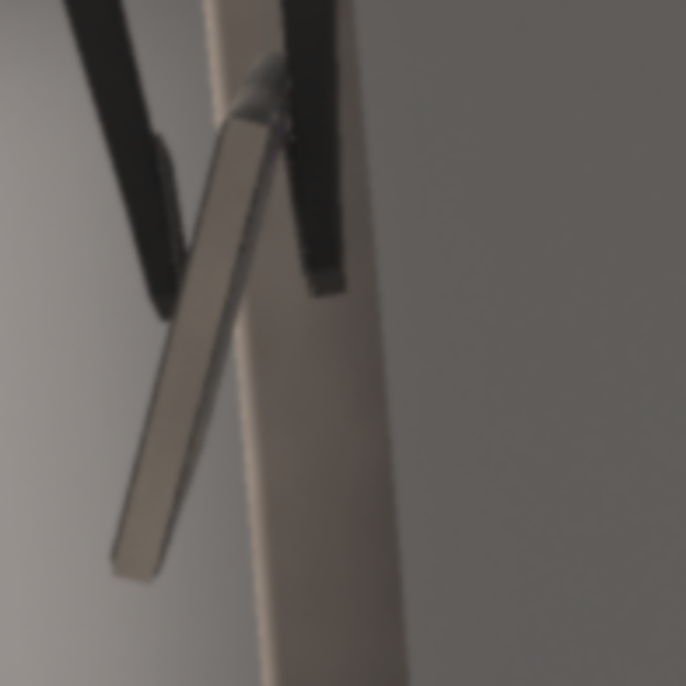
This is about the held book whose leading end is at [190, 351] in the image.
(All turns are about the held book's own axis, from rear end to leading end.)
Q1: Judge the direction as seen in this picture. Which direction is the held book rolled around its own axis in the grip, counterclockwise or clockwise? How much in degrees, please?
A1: 24° clockwise
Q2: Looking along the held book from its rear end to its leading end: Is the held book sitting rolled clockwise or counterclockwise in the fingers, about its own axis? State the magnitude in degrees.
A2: 24° counterclockwise
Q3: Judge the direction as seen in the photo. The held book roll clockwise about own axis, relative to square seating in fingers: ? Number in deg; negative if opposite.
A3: 24
